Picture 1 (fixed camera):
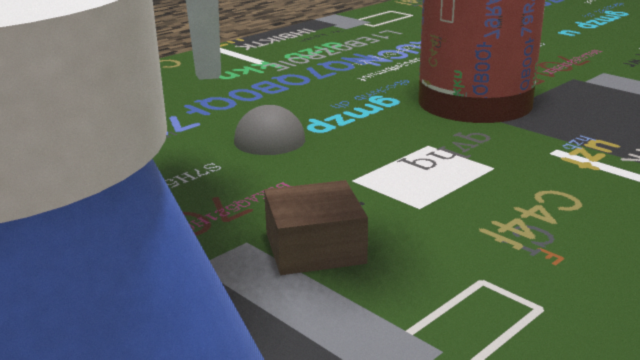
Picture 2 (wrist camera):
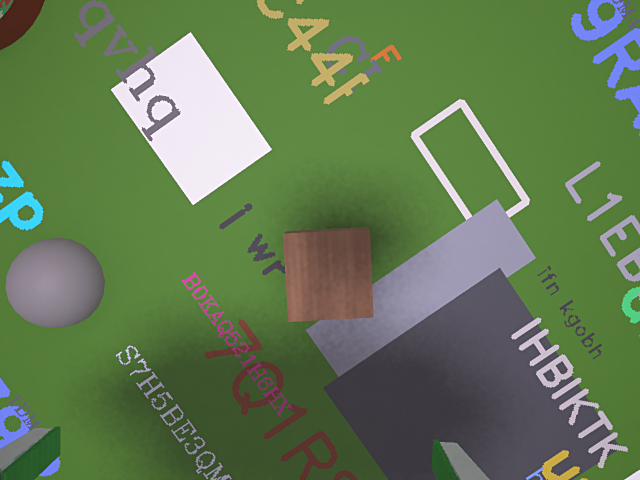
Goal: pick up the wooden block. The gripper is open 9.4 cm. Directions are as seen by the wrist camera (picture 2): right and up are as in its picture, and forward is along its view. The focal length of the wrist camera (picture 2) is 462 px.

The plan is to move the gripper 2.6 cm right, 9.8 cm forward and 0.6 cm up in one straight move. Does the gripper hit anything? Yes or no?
Yes
